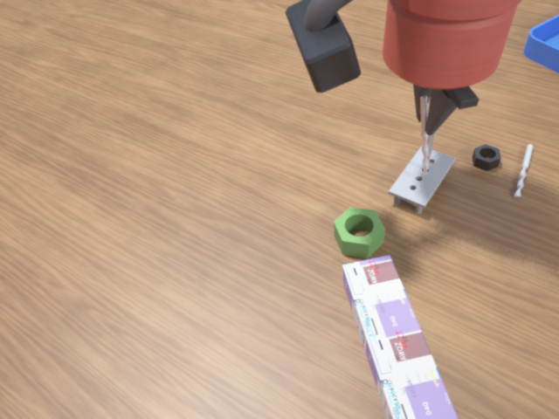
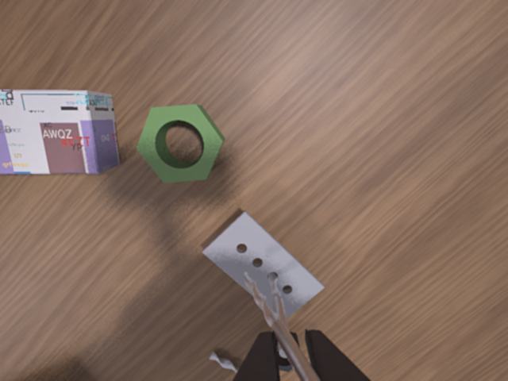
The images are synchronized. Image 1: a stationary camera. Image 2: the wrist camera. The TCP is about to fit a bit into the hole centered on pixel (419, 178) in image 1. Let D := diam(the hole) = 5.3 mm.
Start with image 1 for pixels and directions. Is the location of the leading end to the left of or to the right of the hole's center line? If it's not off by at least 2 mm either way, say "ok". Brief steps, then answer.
Leading end at (425, 174), hole at (419, 178)
Gap along the axis ≈ 8.9 mm
Pushed straight in, it lands at (423, 183)
Its miss has a component of 5.2 px to the right
Scale that way ≈ 1.34 px/mm
Offset = 5.2 / 1.34 = 3.9 mm
Answer: Right
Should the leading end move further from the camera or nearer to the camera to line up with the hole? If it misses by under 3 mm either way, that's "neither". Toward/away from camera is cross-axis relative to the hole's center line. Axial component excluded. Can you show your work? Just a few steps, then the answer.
Image 1: leading end at (425, 174), hole at (419, 178)
Image 2: leading end at (246, 275), hole at (257, 262)
Let g be the gap along the axis, d the offset away from image 1's camera, and s the offset to the right in image 1
s ≈ 3.9 mm
In image 1 it looks 3.4 mm out along the axis: 0.71 g + 0.71 d - 0.01 s = 3.4
In image 2 it looks -5.6 mm across the axis (right is positive): 0.84 d - 0.54 s = -5.6
Solving: g = 9.0 mm, d = -4.2 mm
Answer: Further
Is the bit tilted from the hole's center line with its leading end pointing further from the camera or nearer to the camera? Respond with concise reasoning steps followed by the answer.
If it were straight, the bit would be seen about 45° from end-on
It's seen about 61° from end-on
Its rear end leans 61 - 45 = 16° further from the camera, so its leading end points nearer to the camera
Answer: Nearer
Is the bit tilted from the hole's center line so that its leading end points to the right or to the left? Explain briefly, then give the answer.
Leading end at (425, 174)
50 mm back along its center line: (424, 112)
If it were straight, that would be at (434, 122)
The difference has a component of 12.1 px to the left
At about 1.51 px/mm, that's 12.1 / 1.51 = 8.0 mm
Its rear end leans asin(8.0 / 50) = 9° that way, so its leading end points to the right
Answer: Right
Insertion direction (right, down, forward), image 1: [0.10, 0.65, 0.76]
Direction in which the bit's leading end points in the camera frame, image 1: [0.17, 0.84, 0.52]
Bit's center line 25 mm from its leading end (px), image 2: (267, 309)
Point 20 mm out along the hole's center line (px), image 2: (259, 287)
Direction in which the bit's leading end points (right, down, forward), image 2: [-0.35, -0.23, 0.91]
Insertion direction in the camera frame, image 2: [-0.05, -0.26, 0.96]
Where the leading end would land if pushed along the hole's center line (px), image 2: (246, 265)
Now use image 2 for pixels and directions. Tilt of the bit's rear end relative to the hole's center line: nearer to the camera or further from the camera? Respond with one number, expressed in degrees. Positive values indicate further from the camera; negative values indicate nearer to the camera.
0
